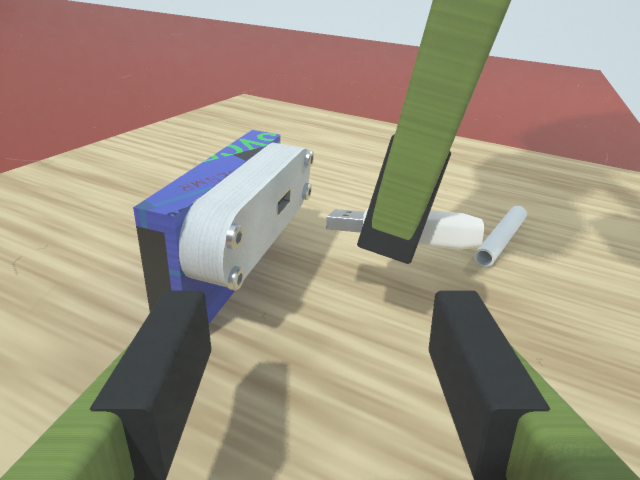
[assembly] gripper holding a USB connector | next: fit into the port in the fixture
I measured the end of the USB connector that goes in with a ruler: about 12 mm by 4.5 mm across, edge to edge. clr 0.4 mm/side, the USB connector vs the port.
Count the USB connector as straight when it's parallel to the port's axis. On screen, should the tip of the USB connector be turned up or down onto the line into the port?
up
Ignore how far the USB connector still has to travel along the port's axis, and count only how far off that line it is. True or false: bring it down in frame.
False
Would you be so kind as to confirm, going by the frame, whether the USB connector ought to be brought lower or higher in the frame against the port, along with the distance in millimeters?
Higher, 2 mm
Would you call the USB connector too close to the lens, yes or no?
Yes
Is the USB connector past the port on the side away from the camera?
No
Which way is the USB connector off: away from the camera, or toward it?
toward
